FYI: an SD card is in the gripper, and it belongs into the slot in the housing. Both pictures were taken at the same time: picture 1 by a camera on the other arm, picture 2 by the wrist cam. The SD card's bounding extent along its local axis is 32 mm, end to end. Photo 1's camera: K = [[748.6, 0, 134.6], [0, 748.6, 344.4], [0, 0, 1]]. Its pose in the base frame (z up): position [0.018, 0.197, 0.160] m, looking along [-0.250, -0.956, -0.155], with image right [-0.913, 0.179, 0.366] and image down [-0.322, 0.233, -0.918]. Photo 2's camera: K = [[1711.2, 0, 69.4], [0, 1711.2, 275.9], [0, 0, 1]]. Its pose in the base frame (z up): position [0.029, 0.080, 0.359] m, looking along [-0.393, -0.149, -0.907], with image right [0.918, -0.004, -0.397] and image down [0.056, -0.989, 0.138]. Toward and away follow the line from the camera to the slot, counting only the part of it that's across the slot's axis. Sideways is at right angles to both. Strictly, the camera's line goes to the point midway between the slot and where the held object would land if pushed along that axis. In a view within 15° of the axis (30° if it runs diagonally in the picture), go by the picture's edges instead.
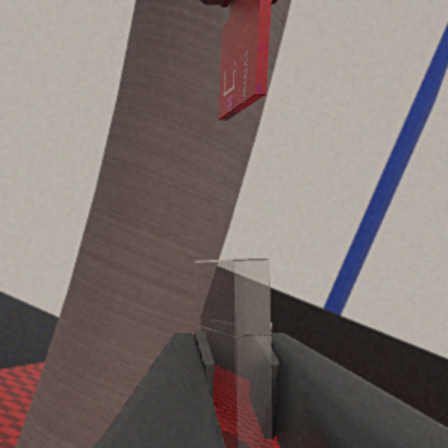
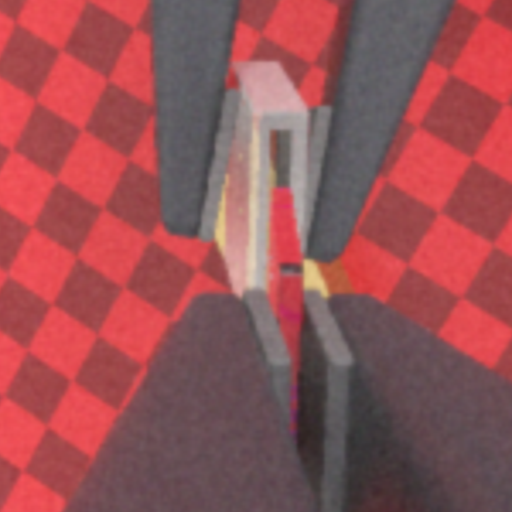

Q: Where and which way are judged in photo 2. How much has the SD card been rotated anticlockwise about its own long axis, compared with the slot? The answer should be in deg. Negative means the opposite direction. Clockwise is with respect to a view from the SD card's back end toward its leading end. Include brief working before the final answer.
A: Across its leading end, its midline runs from (266, 298) to (287, 299)
Matched to the slot, that would run from (266, 298) to (287, 299)
So it's rolled about 0°
Final answer: 0

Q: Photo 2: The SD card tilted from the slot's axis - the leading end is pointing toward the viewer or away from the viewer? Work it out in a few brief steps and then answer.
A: Leading end at (276, 299)
10 mm back along its center line: (279, 328)
If it were straight, that would be at (287, 328)
The difference has a component of 3.0 px toward the viewer
At about 9.52 px/mm, that's 3.0 / 9.52 = 0.3 mm
Its back end leans asin(0.3 / 10) = 2° that way, so its leading end points away from the viewer
Final answer: Away

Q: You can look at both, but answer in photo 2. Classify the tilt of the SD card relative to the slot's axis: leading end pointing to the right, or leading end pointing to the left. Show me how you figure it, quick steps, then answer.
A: Leading end at (276, 299)
10 mm back along its center line: (279, 328)
If it were straight, that would be at (287, 328)
The difference has a component of 6.8 px to the left
At about 10.1 px/mm, that's 6.8 / 10.1 = 0.7 mm
Its back end leans asin(0.7 / 10) = 4° that way, so its leading end points to the right
Final answer: Right

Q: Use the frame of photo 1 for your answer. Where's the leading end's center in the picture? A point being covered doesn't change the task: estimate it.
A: (240, 108)

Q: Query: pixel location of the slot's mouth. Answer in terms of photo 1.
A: (228, 259)

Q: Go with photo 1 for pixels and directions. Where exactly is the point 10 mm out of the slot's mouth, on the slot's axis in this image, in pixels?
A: (227, 208)

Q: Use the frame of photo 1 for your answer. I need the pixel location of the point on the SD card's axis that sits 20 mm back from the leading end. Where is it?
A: (245, 2)

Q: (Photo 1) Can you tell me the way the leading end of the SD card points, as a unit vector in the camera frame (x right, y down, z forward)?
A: [-0.04, 0.99, 0.10]

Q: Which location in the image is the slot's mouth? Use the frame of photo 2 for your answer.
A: (277, 228)

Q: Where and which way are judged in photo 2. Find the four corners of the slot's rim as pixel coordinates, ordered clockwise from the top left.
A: (270, 129), (292, 129), (284, 324), (263, 324)

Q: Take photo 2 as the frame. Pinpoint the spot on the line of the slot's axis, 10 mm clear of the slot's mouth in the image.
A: (286, 250)

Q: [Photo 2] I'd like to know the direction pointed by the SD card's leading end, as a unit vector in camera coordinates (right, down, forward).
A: [0.09, -0.28, 0.96]

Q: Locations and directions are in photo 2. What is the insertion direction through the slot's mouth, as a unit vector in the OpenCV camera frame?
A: [0.02, -0.28, 0.96]

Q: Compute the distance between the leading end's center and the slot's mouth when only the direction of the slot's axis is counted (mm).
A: 29.1 mm

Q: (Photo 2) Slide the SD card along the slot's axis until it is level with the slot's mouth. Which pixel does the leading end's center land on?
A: (253, 228)

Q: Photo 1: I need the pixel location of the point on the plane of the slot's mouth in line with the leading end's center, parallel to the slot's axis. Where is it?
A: (243, 259)
